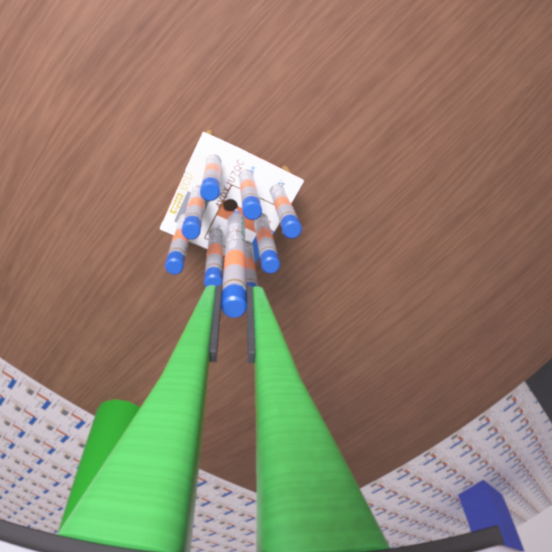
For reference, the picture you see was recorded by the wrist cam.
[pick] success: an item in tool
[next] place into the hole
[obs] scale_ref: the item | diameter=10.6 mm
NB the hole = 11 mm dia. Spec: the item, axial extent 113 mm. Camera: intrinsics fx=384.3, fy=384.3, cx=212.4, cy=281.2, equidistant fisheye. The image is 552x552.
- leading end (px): (236, 209)
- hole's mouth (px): (230, 205)
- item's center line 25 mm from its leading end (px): (236, 224)
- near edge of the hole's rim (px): (230, 198)
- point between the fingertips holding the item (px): (234, 290)
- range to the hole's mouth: 27.4 cm
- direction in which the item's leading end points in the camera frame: [0.06, -0.52, 0.85]
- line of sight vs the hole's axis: 20°
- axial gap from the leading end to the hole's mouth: 19.0 mm
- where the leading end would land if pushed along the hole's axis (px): (235, 200)
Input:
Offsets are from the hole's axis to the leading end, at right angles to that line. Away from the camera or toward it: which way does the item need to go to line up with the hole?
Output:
away
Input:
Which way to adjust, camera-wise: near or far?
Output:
Far.
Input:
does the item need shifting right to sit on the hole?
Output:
no
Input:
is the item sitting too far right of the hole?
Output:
yes
